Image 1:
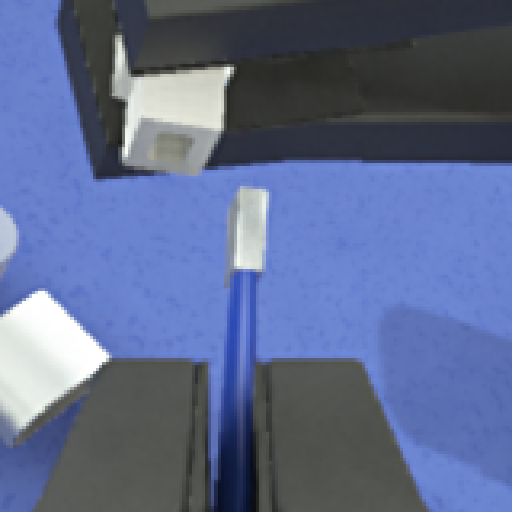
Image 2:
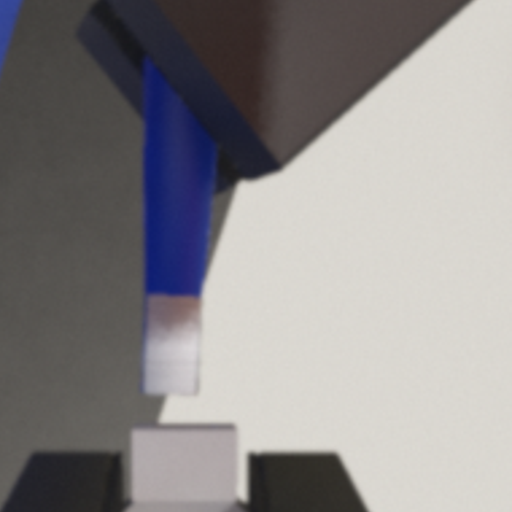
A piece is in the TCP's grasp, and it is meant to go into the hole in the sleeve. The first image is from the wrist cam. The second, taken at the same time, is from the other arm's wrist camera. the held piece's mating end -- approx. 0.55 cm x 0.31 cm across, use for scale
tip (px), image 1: (247, 199)
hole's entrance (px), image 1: (170, 148)
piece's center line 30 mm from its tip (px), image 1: (234, 479)
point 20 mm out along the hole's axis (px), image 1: (159, 331)
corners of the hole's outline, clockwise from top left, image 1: (158, 131), (195, 137), (182, 164), (146, 159)
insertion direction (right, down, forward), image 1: [0.04, -0.94, 0.34]
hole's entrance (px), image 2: (184, 426)
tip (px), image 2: (169, 394)
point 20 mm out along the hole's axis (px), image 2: (184, 232)
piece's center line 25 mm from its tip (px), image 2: (181, 127)
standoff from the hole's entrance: 0.004 m
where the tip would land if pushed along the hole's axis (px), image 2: (169, 433)
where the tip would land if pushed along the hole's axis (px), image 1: (248, 167)
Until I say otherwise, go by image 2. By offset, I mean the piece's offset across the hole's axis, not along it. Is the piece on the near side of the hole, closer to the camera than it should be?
Yes
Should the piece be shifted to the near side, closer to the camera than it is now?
No
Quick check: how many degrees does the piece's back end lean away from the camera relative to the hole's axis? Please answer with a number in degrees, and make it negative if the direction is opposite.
+1
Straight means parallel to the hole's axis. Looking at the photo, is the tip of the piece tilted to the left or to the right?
To the left.
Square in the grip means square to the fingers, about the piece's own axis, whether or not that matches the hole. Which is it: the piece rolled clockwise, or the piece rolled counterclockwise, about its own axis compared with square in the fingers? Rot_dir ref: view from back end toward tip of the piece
clockwise
